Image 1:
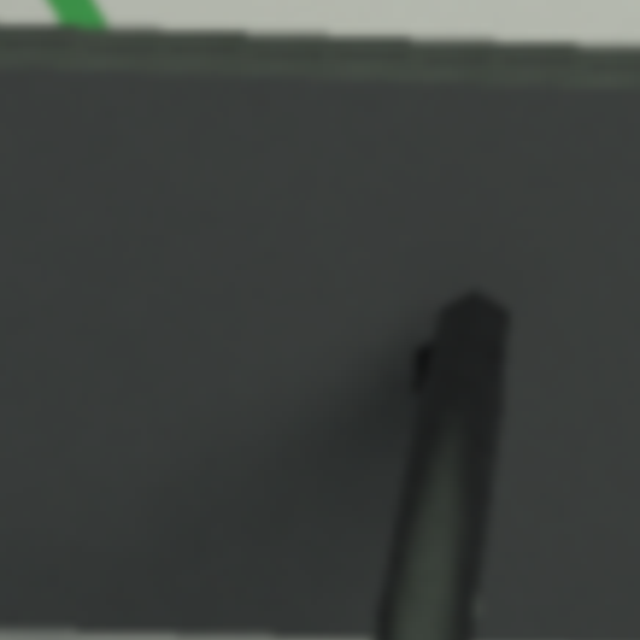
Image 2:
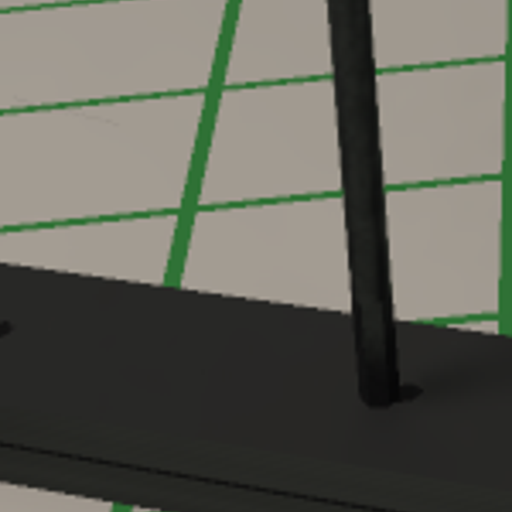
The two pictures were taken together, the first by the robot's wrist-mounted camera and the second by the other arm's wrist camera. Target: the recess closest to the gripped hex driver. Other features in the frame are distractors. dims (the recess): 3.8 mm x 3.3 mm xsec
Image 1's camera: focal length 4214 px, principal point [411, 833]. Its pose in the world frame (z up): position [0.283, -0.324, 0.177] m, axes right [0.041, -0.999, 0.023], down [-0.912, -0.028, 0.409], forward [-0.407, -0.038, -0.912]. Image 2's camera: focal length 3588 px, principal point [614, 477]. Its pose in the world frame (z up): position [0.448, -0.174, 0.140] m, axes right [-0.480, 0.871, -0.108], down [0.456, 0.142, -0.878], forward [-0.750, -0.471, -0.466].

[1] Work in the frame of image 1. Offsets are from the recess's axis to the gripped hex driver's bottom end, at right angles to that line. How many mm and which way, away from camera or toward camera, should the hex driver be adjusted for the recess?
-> 1.9 mm away from the camera.

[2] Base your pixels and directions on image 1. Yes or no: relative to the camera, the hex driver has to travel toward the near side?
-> No

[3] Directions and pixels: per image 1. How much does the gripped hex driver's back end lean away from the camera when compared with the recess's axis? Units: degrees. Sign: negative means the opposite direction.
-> -1

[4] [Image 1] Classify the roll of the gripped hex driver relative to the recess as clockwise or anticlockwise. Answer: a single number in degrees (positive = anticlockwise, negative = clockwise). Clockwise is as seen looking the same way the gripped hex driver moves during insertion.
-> 0

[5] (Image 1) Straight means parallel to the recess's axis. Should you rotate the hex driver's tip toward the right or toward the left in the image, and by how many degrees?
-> Toward the left, 5°

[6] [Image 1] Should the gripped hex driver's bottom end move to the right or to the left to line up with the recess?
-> left

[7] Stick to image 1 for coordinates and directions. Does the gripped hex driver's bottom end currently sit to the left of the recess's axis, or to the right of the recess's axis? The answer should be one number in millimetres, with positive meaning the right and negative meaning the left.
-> 1.2
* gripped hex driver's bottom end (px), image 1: [474, 327]
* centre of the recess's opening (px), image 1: [451, 371]
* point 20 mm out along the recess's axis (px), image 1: [468, 535]
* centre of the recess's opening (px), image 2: [402, 393]
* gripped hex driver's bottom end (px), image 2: [380, 400]
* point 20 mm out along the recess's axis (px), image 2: [368, 174]
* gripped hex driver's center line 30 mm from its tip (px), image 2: [353, 69]
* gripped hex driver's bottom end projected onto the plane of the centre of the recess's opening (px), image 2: [380, 402]
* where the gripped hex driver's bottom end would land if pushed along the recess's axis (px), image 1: [474, 325]
